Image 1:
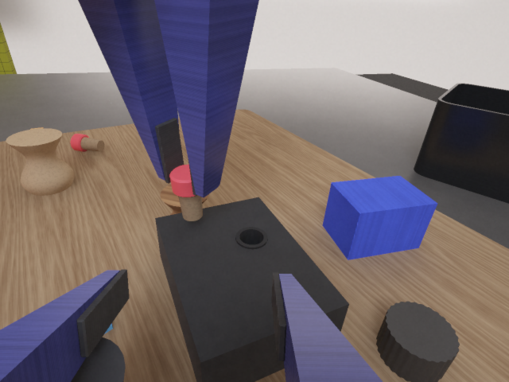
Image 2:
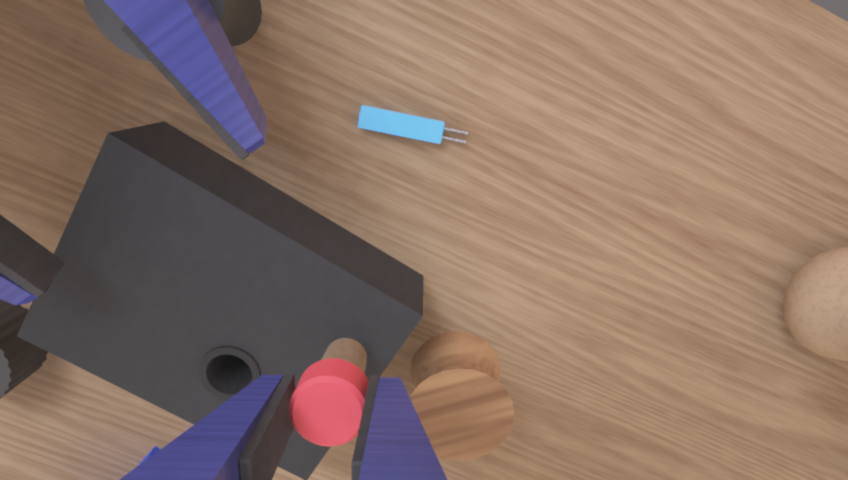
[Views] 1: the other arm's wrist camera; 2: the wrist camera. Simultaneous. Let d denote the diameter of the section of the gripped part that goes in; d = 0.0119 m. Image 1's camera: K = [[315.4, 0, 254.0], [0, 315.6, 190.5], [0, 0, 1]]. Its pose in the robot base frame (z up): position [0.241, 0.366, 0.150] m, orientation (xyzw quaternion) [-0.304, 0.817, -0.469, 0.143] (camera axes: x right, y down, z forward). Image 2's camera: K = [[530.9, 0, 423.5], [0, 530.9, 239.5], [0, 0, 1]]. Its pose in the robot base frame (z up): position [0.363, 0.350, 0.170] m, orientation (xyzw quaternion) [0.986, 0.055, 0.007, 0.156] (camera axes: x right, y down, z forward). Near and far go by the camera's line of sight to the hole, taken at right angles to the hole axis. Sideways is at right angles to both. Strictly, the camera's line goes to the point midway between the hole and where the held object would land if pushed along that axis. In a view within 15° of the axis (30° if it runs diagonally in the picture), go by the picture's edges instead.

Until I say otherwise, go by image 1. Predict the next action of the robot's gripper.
Swing the gripped part's rear end 3° to the right and 4° away from the viewer, pivoting on its leading end. Shift the gripped part 0.031 m to the right and 0.014 m toward the viewer. Then slide it straight in.
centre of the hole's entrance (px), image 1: (251, 236)
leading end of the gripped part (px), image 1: (192, 214)
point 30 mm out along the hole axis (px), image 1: (254, 187)
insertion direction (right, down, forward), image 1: [-0.05, 0.85, 0.52]
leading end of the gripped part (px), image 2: (345, 357)
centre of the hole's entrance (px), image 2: (229, 374)
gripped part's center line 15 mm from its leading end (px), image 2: (336, 385)
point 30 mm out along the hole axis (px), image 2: (180, 450)
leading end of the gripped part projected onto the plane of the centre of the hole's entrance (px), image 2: (348, 348)
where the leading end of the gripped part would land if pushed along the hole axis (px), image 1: (193, 221)
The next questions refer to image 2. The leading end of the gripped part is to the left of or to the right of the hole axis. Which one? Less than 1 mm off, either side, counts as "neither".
right
